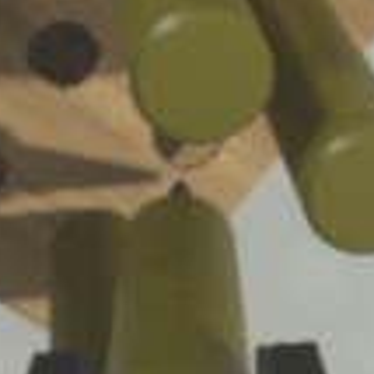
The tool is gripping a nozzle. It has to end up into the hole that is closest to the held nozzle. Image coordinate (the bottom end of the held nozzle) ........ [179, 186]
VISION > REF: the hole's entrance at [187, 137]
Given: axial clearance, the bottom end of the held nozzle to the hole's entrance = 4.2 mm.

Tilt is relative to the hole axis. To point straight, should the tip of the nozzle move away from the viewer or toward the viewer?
toward
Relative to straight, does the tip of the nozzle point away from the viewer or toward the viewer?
away
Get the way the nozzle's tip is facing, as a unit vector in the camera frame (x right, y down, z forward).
[0.00, -0.16, 0.99]
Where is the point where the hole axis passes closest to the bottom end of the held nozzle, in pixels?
[190, 147]
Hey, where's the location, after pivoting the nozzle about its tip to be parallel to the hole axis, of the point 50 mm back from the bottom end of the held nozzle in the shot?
[213, 342]
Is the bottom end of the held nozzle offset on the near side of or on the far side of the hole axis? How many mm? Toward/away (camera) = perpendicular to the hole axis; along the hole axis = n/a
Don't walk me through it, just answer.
Far side, 6.9 mm
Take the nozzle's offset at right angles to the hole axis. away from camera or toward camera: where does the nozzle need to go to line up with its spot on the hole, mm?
toward camera, 6.9 mm
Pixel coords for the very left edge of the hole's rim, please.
[152, 146]
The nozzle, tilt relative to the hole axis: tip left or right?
Right
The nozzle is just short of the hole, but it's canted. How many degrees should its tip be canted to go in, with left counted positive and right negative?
+4°
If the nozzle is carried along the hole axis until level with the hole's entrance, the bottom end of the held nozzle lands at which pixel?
[177, 175]
